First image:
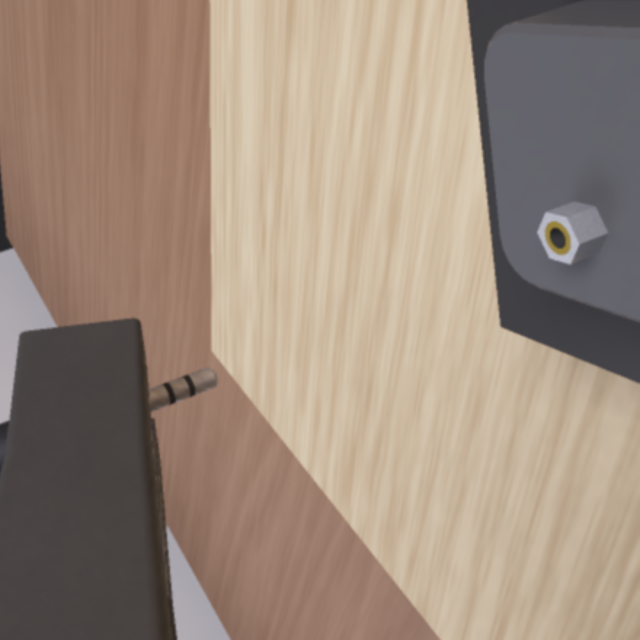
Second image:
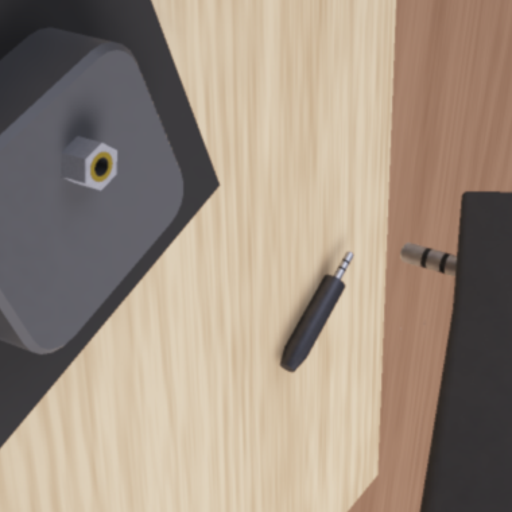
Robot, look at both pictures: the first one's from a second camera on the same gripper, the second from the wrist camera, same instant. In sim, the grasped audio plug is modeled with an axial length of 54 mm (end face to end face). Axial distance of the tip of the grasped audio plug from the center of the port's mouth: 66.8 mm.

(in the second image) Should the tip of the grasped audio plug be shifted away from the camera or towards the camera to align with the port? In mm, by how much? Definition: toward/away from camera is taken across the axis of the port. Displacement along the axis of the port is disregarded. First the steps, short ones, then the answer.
The second image: tip at (403, 251), port at (101, 166)
The first image: tip at (214, 376), port at (557, 238)
Let g be the gap along the axis, d the offset away from the second image's camera, and s the offset downward in the second image
s ≈ -0.3 mm
In the second image it looks 50.8 mm out along the axis: 0.77 g + 0.64 d = 50.8
In the first image it looks 1.1 mm across the axis (down is positive): -0.99 d - 0.17 s = 1.1
Solving: g = 66.9 mm, d = -1.1 mm
Final answer: 1.1 mm away

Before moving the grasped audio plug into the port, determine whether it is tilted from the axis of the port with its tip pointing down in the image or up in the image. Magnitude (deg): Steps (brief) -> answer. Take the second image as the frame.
Tip at (403, 251)
10 mm back along its center line: (456, 266)
If it were straight, that would be at (456, 266)
The difference has a component of 0.0 px down in the image
At about 5.94 px/mm, that's 0.0 / 5.94 = 0.0 mm
Its back end leans asin(0.0 / 10) = 0° that way
Final answer: 0°
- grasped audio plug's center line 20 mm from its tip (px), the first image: (98, 420)
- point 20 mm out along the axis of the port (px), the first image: (460, 275)
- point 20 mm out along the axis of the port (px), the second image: (185, 190)
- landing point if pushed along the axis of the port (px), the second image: (98, 164)
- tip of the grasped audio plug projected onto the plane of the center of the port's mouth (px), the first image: (560, 244)
